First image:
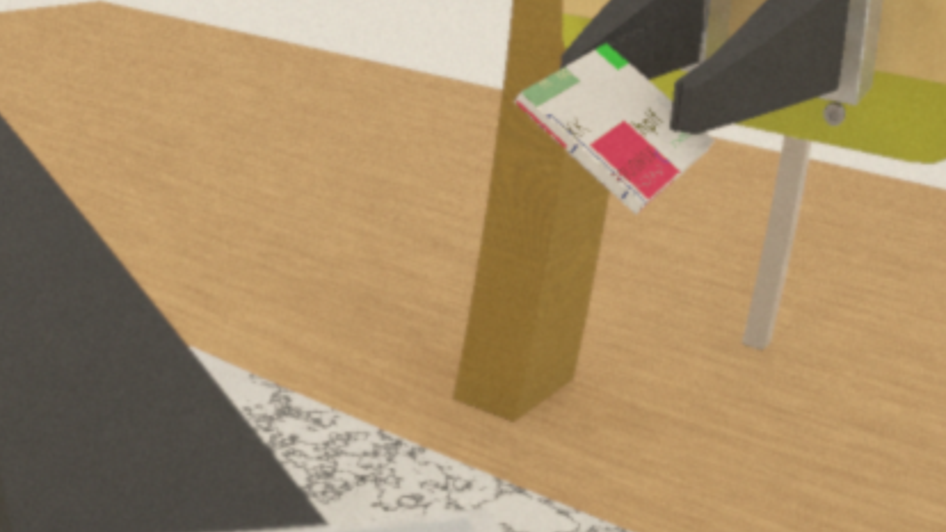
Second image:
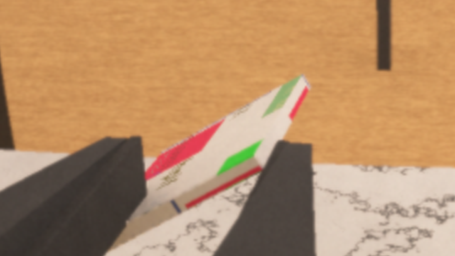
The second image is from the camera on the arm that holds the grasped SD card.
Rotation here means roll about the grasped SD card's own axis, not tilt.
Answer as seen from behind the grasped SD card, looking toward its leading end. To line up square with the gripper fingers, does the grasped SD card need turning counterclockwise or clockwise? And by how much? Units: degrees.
Clockwise, 30°
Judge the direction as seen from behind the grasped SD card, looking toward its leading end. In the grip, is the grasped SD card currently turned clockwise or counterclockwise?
Counterclockwise
